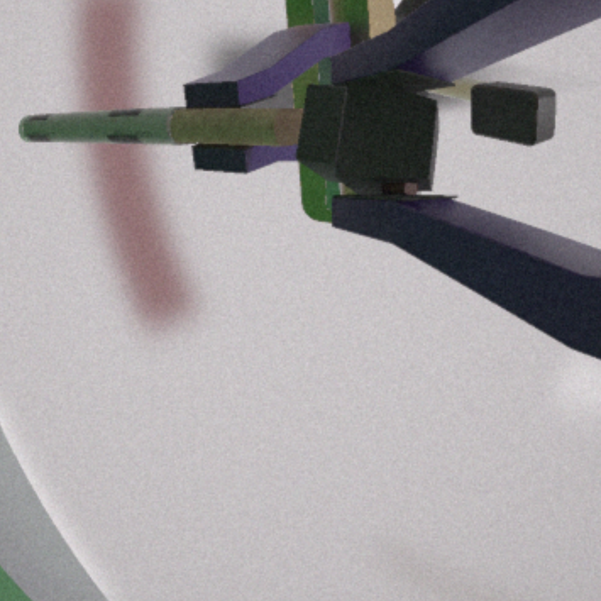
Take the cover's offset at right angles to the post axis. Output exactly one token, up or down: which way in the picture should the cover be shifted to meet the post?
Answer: up
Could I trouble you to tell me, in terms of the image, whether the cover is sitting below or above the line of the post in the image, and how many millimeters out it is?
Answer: Below, 2.9 mm
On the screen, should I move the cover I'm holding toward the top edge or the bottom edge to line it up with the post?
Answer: top
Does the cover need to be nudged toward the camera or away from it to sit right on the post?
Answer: Away from it
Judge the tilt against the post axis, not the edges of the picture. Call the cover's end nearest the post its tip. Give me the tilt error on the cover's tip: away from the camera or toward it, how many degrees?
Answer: Toward the camera, 4.8°
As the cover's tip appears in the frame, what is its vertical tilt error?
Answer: Tip tilted up
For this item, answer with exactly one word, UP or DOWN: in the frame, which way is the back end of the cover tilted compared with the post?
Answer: DOWN
